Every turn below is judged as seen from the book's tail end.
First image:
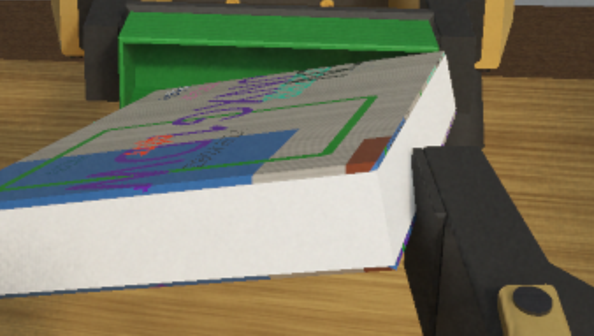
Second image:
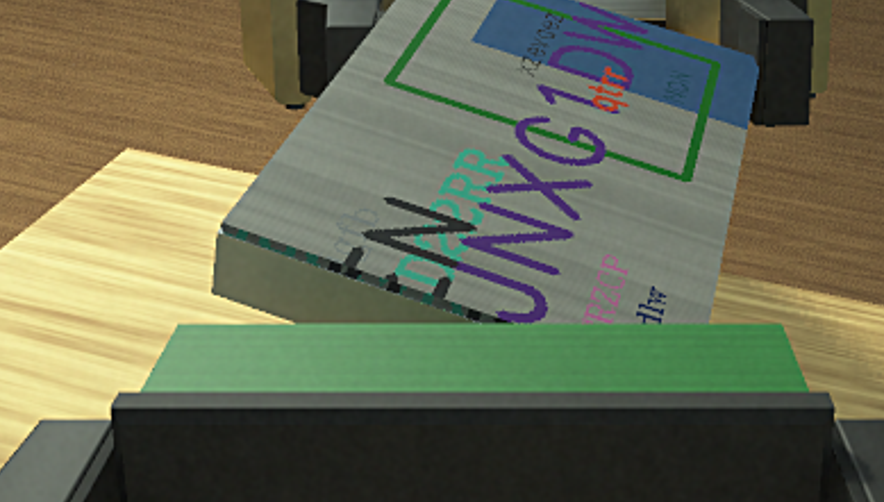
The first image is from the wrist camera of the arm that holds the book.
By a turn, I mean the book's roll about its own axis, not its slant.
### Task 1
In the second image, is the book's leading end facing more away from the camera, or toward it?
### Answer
Toward
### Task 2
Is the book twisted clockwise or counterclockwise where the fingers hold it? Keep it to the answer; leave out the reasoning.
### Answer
Counterclockwise
